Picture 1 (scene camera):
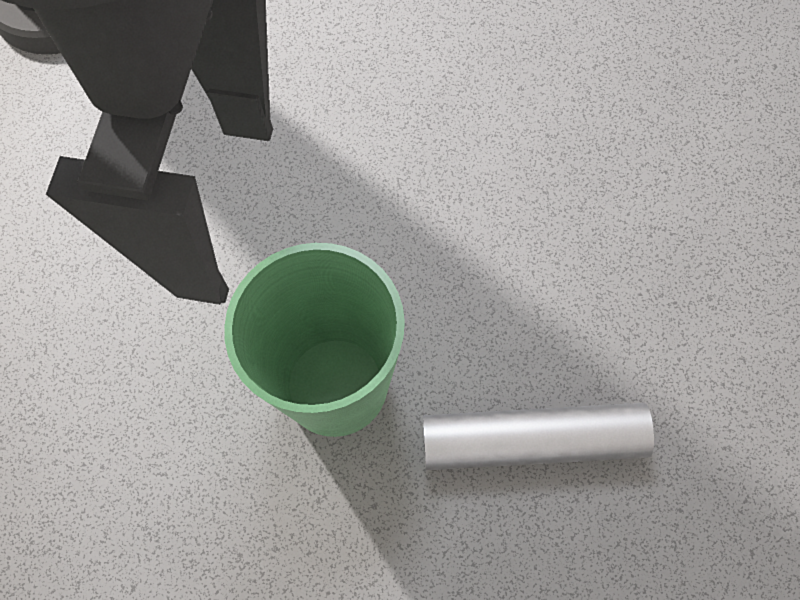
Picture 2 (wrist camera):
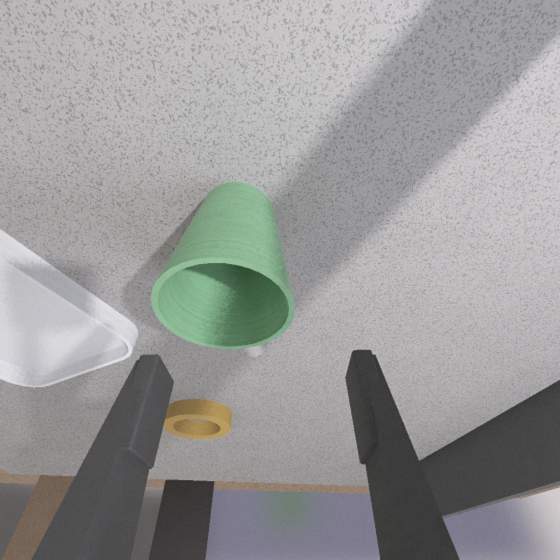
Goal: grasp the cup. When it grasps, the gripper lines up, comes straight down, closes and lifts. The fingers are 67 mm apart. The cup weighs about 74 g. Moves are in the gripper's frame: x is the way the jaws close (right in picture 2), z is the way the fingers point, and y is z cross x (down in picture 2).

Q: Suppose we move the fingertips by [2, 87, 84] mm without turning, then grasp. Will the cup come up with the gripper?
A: No.

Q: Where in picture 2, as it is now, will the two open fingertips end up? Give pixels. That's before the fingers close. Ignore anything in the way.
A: [229, 326] and [317, 324]

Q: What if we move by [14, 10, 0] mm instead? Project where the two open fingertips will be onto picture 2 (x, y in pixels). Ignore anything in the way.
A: [209, 380] and [379, 376]

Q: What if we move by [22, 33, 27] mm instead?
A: [241, 352] and [374, 349]
